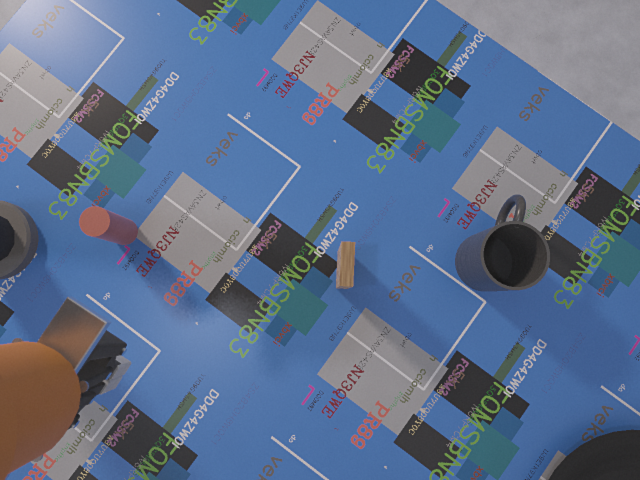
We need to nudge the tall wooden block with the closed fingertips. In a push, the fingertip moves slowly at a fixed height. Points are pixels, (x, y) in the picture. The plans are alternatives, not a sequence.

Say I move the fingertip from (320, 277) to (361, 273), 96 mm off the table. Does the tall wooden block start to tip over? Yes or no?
Yes

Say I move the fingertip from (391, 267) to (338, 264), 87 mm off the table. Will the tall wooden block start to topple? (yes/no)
yes
